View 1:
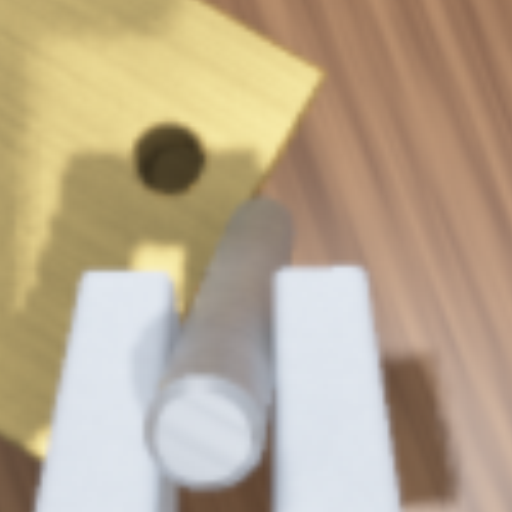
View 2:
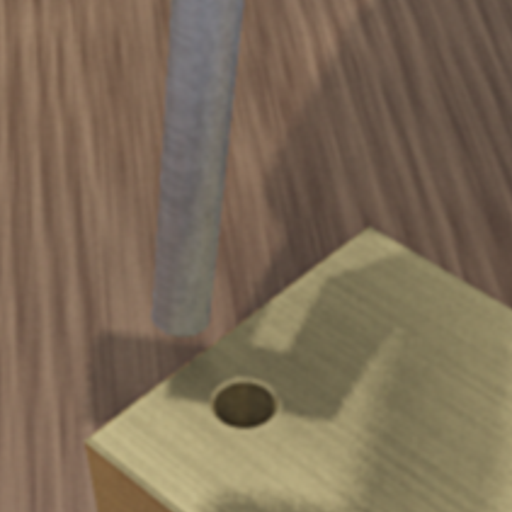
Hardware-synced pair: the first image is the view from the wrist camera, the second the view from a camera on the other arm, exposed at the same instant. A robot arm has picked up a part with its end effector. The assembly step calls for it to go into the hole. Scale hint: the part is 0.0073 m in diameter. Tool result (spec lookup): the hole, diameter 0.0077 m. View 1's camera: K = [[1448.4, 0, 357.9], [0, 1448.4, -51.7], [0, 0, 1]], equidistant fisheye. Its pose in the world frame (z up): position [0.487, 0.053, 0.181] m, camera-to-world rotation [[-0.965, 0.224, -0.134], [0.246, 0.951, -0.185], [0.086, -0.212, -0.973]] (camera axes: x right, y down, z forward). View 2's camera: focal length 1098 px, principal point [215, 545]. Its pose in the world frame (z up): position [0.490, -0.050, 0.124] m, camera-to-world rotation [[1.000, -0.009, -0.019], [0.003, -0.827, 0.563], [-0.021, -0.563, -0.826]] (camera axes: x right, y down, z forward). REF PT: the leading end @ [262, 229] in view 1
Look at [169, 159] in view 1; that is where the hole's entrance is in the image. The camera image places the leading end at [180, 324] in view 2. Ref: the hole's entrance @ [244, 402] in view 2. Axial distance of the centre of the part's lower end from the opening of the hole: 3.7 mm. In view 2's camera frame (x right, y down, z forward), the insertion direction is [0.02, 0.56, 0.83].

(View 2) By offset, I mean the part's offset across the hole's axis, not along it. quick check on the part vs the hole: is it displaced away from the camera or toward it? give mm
away from the camera, 10.2 mm
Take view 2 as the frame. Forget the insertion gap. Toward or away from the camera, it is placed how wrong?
Too far away from the camera
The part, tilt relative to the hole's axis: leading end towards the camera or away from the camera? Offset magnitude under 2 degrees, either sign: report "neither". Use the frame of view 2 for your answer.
Towards
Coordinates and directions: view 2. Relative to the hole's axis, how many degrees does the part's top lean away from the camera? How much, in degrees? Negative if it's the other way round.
+10
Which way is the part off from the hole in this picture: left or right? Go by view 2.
left
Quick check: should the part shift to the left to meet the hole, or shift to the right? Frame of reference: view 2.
It should shift to the right.
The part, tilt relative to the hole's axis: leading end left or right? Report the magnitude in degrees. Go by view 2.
7 degrees left
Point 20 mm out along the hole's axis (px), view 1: [160, 145]
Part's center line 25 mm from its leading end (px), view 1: [248, 277]
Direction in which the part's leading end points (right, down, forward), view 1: [-0.02, 0.02, 1.00]
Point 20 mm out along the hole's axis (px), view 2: [244, 279]
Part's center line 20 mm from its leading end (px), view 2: [192, 176]
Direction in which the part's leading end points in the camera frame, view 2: [-0.09, 0.69, 0.71]
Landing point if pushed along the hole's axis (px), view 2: [181, 345]
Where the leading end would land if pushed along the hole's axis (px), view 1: [261, 230]
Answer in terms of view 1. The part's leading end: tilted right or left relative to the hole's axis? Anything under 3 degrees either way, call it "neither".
Right
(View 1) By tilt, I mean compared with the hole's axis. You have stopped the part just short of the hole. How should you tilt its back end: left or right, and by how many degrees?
Right, 4°
